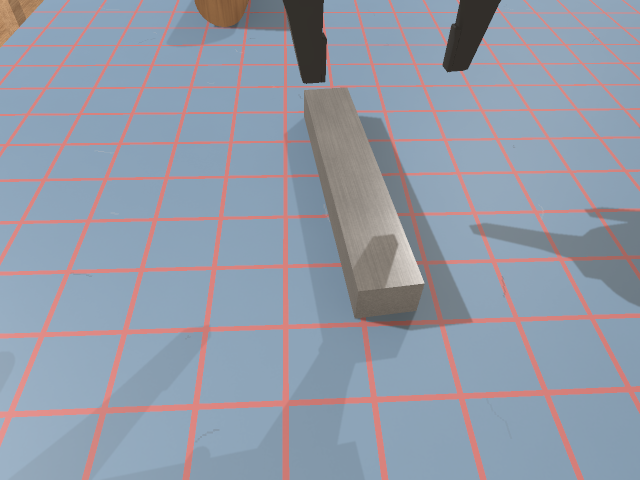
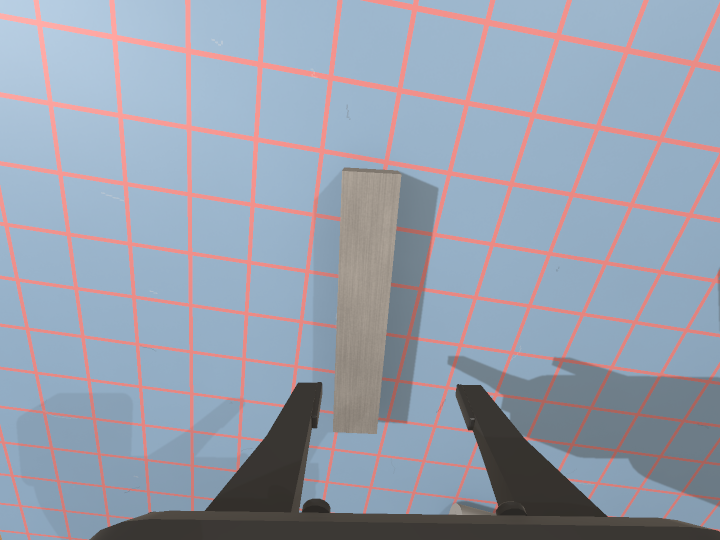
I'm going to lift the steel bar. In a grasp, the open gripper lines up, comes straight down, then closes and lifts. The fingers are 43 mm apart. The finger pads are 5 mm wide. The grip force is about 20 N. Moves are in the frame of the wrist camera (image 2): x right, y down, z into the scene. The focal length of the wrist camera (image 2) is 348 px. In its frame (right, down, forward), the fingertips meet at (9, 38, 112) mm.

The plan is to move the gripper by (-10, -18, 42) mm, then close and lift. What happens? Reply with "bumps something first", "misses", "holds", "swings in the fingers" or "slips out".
holds

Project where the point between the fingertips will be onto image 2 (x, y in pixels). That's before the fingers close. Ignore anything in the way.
(359, 315)

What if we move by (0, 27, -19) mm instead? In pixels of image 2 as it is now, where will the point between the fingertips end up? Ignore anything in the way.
(393, 511)

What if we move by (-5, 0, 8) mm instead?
(373, 380)
